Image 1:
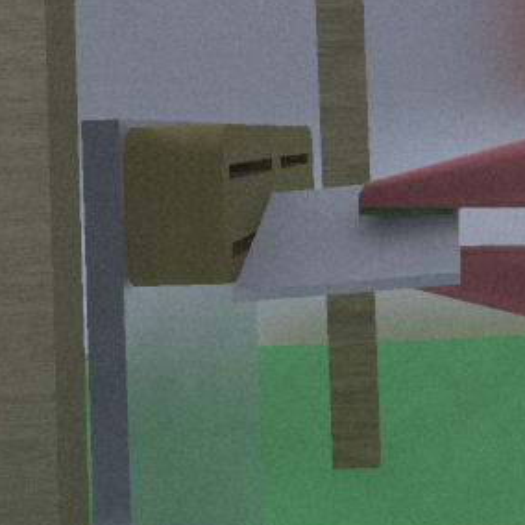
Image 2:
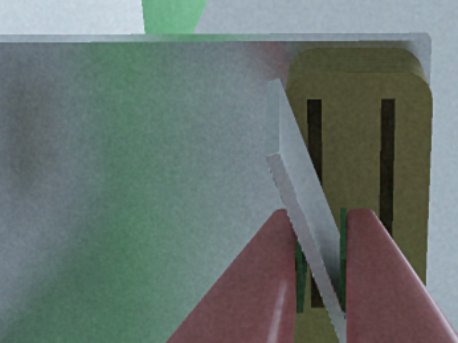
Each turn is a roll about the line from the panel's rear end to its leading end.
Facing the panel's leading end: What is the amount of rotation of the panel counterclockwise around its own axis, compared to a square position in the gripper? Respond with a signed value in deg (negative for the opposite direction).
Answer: -19

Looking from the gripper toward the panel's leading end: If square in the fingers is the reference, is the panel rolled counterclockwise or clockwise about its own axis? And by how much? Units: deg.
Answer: 19° counterclockwise
